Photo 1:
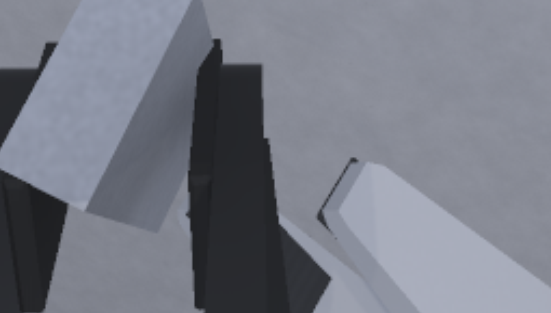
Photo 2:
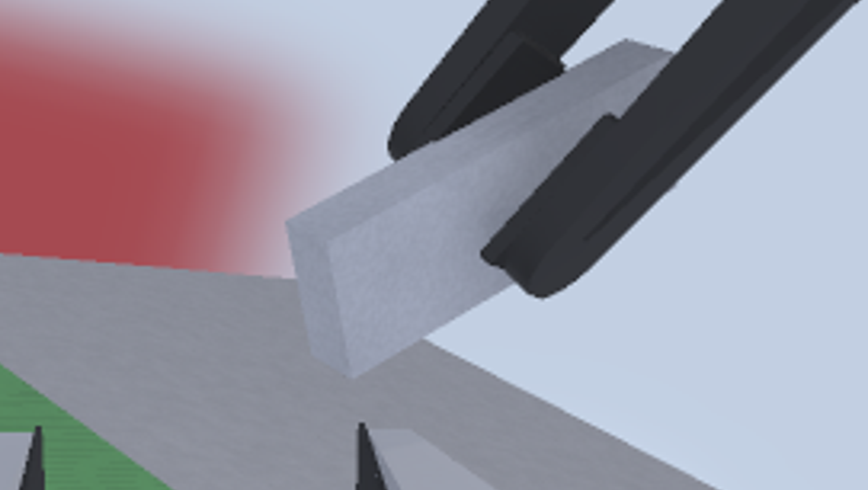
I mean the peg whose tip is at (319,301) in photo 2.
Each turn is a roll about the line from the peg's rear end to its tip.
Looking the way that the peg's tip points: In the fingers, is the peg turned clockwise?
yes
